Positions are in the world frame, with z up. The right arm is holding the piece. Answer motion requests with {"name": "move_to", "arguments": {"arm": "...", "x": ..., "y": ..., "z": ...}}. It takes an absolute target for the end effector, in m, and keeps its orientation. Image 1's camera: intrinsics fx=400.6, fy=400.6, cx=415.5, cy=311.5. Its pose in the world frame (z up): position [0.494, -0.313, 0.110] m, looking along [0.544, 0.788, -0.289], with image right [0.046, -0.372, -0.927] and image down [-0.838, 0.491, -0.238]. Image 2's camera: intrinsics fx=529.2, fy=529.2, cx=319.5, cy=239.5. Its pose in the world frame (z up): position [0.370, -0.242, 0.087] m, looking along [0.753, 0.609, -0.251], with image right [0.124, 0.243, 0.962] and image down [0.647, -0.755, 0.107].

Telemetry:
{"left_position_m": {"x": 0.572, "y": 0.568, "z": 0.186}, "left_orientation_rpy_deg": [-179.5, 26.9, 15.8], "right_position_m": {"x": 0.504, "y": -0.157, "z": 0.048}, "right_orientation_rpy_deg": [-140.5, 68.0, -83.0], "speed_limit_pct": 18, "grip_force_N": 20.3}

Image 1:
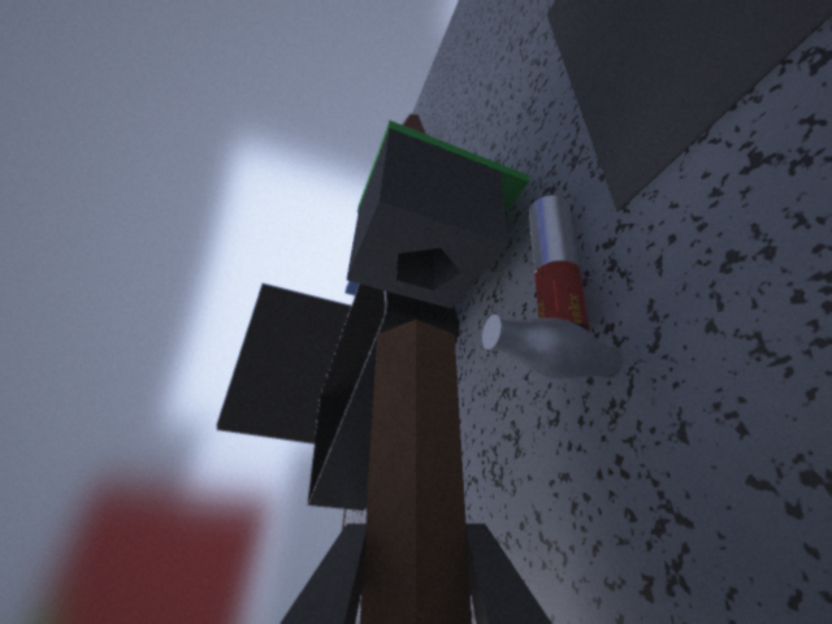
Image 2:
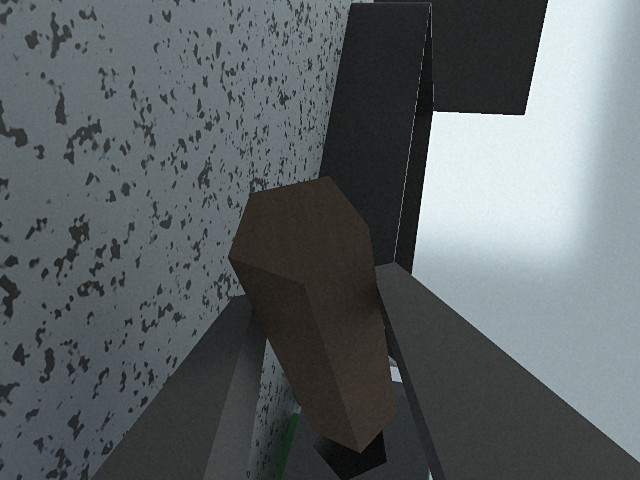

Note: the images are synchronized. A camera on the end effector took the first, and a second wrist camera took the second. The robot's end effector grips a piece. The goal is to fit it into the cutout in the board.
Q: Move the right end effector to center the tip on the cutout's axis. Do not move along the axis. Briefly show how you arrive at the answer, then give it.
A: Now at {"x": 0.504, "y": -0.157, "z": 0.048}
Move by {"x": 0.000, "y": 0.002, "z": -0.004}
x: 0.504 + 0.000 = 0.504
y: -0.157 + 0.002 = -0.155
z: 0.048 - 0.004 = 0.044
Answer: {"name": "move_to", "arguments": {"arm": "right", "x": 0.504, "y": -0.155, "z": 0.044}}
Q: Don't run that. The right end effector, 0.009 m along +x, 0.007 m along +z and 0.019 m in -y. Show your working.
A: Now at {"x": 0.504, "y": -0.157, "z": 0.048}
Move by {"x": 0.009, "y": -0.019, "z": 0.007}
x: 0.504 + 0.009 = 0.513
y: -0.157 - 0.019 = -0.176
z: 0.048 + 0.007 = 0.055
Answer: {"name": "move_to", "arguments": {"arm": "right", "x": 0.513, "y": -0.176, "z": 0.055}}
